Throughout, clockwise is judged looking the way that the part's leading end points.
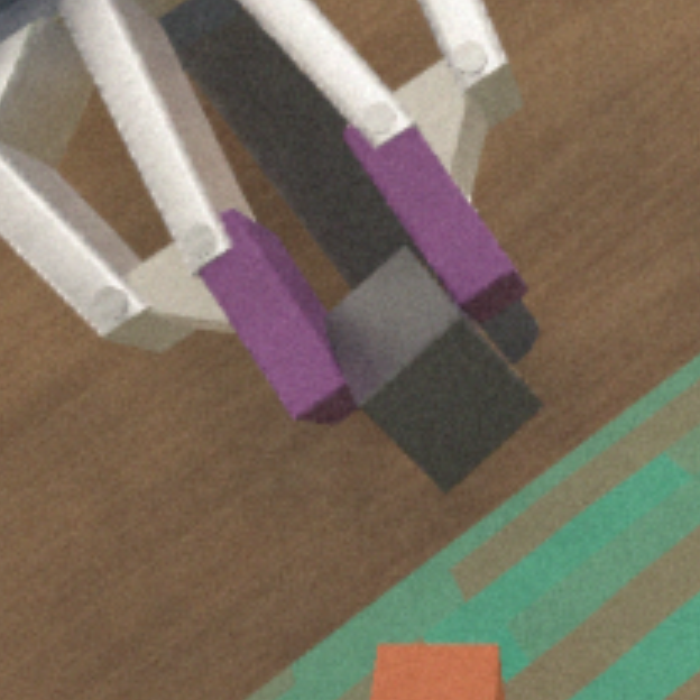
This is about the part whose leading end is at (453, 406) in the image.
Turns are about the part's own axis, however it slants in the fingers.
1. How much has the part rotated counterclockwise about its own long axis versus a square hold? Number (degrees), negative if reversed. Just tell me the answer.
-6
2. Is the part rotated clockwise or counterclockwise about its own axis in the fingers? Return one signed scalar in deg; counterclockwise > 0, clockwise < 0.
-6
